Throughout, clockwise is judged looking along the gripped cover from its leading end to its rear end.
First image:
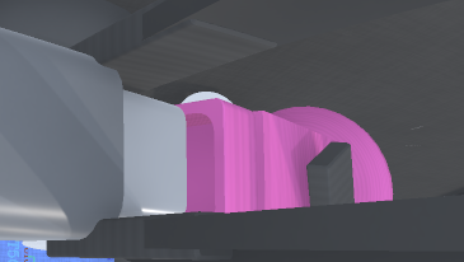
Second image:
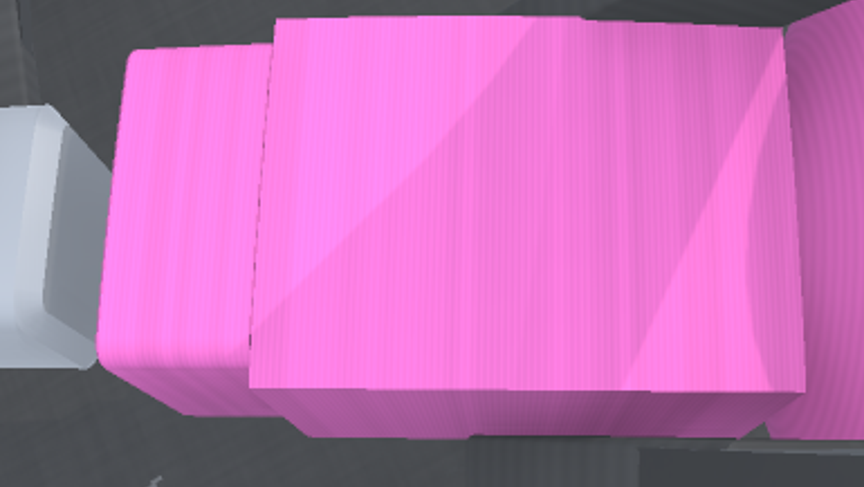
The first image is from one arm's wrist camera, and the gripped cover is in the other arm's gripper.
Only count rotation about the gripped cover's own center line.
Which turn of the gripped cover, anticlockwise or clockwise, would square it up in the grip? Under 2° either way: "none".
Clockwise
